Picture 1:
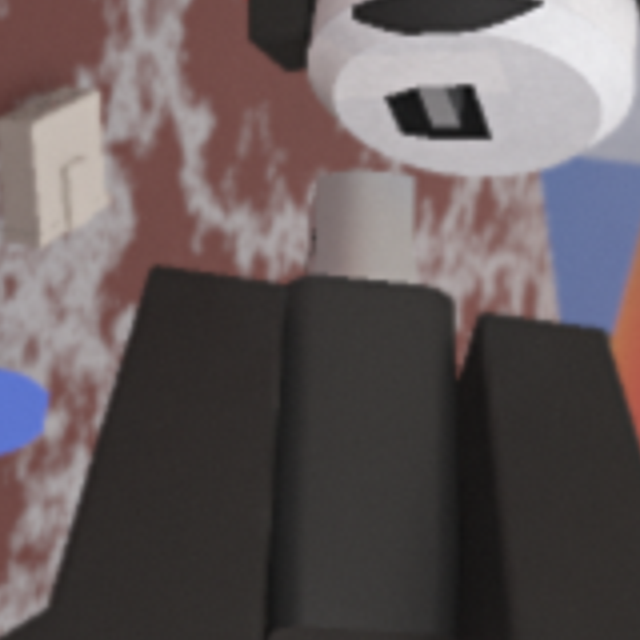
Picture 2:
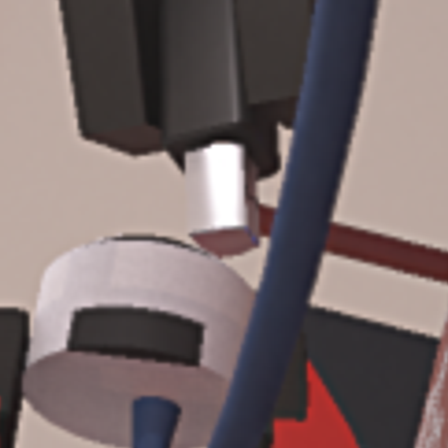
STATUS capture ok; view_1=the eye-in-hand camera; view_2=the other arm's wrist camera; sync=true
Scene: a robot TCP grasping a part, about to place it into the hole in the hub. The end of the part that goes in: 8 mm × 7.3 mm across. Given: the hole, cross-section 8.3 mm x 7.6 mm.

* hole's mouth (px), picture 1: [437, 114]
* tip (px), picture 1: [358, 198]
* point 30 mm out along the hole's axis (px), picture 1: [398, 470]
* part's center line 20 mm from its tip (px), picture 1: [355, 424]
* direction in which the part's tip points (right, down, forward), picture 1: [0.01, -0.82, 0.57]
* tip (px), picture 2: [226, 243]
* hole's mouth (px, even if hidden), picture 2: [173, 290]
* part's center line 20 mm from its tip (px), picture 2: [220, 108]
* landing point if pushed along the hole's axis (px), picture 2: [219, 295]
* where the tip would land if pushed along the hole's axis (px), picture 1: [369, 116]
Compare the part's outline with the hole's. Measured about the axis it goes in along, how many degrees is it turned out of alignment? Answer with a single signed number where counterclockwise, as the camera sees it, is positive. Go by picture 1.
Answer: -24 degrees
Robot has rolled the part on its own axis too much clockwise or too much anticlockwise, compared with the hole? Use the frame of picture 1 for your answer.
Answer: clockwise
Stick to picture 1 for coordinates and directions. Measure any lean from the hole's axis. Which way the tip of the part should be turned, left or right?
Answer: It should be turned to the right.
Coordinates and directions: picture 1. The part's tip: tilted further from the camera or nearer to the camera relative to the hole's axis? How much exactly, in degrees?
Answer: 9° further
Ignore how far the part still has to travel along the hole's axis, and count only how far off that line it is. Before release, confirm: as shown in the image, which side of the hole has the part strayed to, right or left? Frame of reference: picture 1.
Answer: Left
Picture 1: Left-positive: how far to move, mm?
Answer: -5.4 mm
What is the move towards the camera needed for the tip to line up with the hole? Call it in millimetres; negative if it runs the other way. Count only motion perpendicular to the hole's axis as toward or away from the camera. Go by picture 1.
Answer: 1.6
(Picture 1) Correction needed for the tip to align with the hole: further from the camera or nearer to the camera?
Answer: nearer
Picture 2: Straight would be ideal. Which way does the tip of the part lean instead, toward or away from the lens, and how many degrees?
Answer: Away from the lens, 6°
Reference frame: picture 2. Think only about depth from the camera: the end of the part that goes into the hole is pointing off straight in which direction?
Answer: Away from the camera
